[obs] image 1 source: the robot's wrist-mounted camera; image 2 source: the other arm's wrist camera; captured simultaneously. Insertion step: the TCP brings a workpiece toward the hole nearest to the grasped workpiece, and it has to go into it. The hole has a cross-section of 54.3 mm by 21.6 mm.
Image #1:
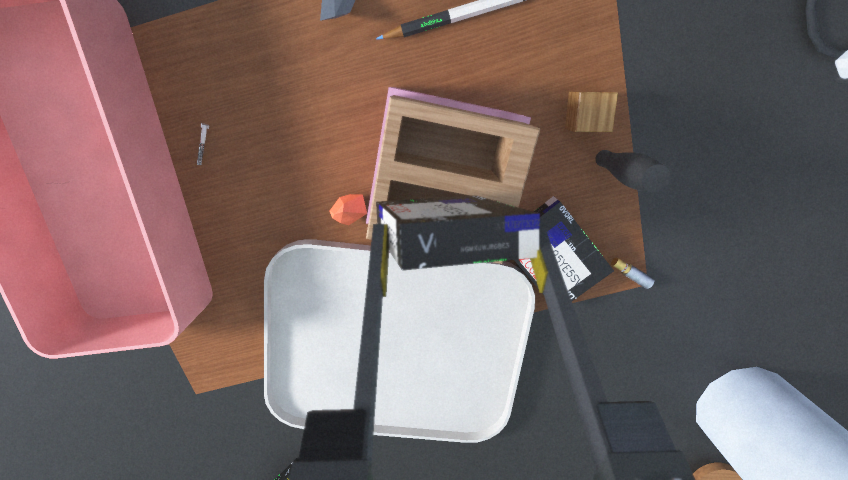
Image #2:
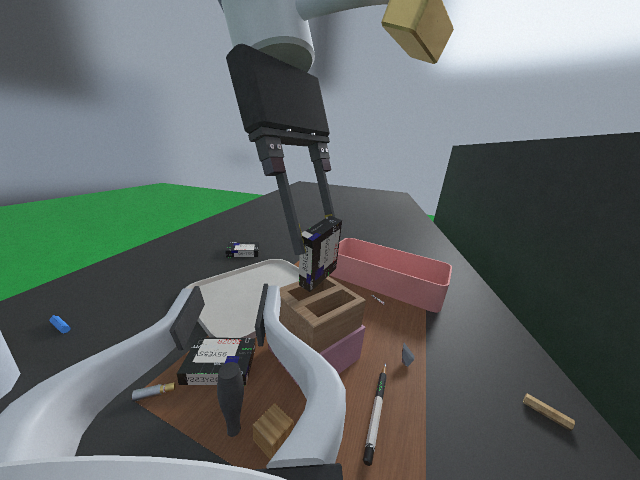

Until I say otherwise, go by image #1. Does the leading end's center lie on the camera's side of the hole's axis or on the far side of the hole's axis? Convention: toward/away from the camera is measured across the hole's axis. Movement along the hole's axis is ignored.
Camera's side
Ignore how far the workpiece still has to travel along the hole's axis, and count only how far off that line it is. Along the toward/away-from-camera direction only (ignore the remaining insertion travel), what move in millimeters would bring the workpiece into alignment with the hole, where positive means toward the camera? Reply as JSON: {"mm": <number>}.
{"mm": -2.7}
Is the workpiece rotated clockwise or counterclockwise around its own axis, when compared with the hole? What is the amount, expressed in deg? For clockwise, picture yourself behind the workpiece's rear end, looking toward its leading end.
13° counterclockwise
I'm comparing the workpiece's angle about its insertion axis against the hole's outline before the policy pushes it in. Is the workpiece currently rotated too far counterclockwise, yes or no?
Yes.
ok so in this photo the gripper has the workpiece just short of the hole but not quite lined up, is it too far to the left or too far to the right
too far to the left
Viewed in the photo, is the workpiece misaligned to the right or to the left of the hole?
Left
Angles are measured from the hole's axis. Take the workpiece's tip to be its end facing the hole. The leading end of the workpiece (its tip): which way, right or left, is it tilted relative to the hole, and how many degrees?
Left, 13°
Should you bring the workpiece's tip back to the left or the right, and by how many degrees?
The right, 13°
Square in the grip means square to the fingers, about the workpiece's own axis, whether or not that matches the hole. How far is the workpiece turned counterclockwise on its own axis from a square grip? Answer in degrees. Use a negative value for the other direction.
1
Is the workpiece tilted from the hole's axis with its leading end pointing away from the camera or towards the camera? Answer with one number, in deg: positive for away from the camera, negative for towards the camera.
6
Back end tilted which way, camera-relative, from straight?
Toward the camera.
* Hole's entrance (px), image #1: [439, 211]
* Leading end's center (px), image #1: [427, 214]
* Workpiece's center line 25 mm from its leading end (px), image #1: [440, 222]
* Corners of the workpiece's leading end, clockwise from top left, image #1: [375, 201], [475, 195], [475, 226], [377, 234]
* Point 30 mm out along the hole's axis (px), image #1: [443, 229]
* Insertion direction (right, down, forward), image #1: [-0.01, -0.33, 0.94]
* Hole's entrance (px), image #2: [312, 288]
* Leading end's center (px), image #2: [318, 276]
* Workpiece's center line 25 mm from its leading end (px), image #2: [319, 259]
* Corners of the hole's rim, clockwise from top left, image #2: [287, 291], [324, 277], [336, 285], [298, 301]
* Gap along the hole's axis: 12.8 mm
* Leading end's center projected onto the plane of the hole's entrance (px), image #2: [317, 286]
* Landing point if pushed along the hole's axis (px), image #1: [426, 207]
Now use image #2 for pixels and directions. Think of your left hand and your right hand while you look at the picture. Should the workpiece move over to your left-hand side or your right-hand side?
It should move over to the left-hand side.
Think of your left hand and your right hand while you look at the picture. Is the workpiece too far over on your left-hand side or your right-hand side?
It's too far over on the right-hand side.
